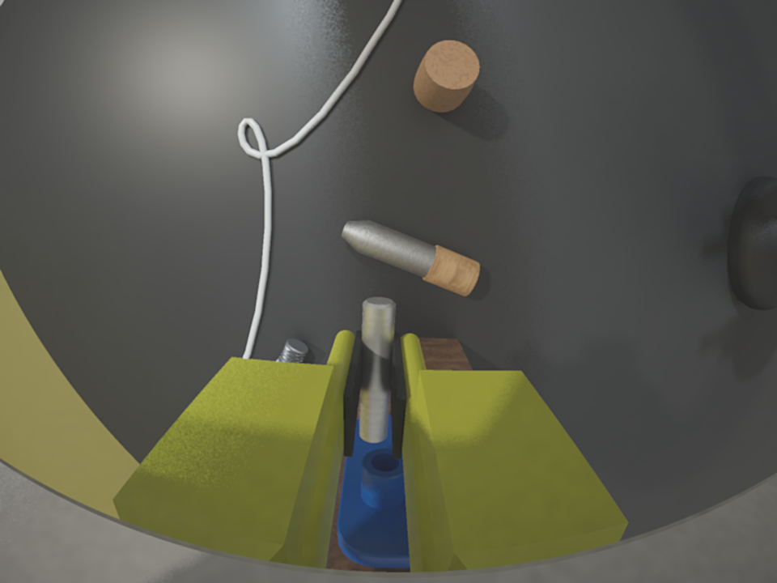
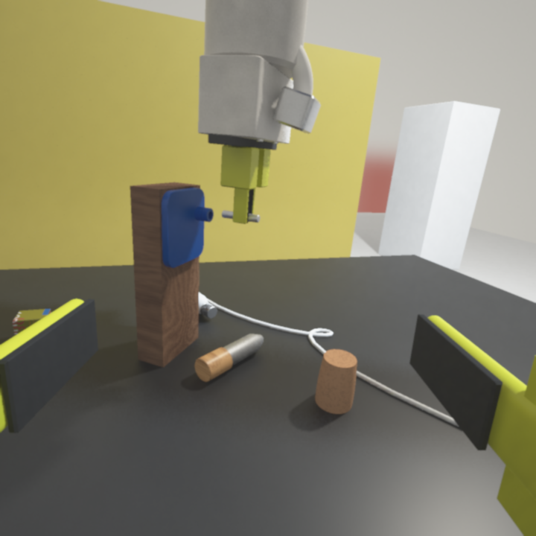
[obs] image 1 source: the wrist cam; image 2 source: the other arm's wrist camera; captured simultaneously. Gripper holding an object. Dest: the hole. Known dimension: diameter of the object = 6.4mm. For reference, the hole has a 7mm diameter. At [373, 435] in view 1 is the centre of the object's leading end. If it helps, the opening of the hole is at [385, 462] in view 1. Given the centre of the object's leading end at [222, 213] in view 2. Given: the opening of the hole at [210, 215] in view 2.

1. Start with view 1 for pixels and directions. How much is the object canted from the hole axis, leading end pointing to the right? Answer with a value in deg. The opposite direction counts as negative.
0
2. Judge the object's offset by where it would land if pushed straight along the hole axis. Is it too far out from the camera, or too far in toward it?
Too far in toward the camera, 2.1 mm.
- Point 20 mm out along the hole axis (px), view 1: [389, 396]
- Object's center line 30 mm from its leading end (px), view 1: [379, 313]
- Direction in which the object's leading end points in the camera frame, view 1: [-0.05, 0.96, 0.26]
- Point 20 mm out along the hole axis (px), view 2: [231, 218]
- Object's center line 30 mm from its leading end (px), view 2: [255, 218]
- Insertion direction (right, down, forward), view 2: [-0.94, -0.17, 0.31]
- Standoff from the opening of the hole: 10.1 mm
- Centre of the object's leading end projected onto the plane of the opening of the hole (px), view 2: [212, 212]
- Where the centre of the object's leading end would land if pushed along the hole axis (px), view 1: [372, 467]
